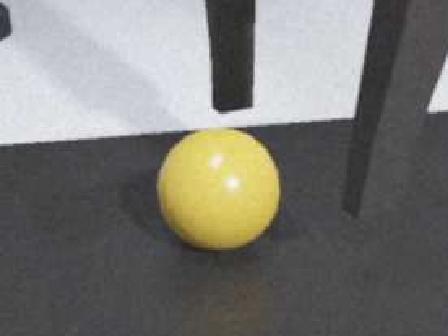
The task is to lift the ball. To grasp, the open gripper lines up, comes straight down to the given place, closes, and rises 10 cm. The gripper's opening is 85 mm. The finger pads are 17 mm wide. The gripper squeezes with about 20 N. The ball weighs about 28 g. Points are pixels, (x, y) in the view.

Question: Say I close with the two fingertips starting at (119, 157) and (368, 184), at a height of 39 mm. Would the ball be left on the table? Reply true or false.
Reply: true
